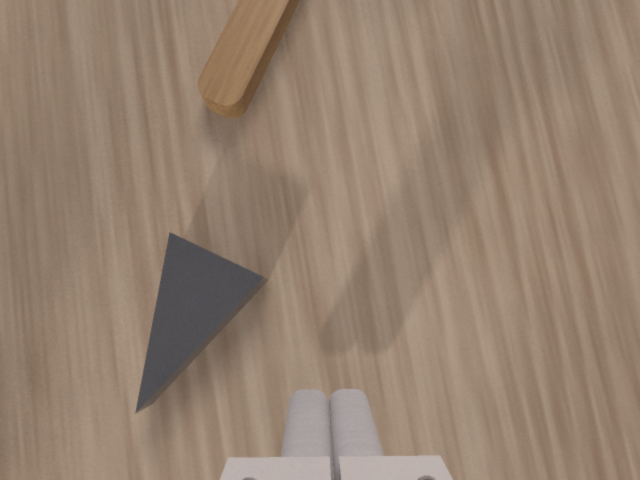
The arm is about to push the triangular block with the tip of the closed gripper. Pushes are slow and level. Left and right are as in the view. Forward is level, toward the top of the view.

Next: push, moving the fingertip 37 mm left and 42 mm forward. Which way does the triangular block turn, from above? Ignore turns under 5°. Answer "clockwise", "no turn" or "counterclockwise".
counterclockwise
